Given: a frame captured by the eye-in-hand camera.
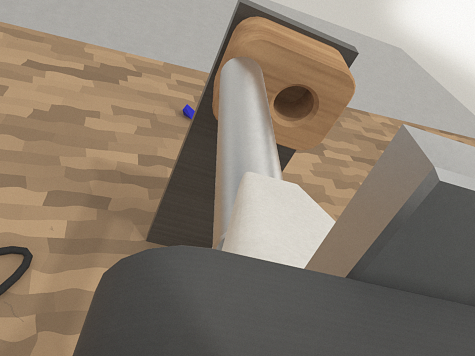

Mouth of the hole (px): x=294, y=106

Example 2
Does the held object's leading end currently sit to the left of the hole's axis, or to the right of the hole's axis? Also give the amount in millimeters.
Left, 21.1 mm

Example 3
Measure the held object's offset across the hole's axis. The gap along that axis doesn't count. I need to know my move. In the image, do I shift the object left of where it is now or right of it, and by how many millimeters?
Right of it, 21.1 mm

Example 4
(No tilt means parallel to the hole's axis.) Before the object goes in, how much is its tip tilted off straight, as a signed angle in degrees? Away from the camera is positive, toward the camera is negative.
+4°

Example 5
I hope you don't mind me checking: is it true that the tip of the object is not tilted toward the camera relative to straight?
Yes

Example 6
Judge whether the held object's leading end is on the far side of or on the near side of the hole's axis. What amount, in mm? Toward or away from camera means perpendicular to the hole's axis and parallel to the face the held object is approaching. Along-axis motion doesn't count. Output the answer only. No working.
Near side, 19.4 mm

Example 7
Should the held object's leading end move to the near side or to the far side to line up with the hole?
Far side

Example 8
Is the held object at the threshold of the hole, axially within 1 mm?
Yes
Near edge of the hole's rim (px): x=292, y=88
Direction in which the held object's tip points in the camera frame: [-0.02, -0.61, 0.79]
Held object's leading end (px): x=241, y=77
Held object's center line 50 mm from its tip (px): x=245, y=138
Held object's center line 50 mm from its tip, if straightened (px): x=245, y=147

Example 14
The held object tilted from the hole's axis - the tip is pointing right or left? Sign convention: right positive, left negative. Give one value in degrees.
-1
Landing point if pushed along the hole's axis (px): x=241, y=76
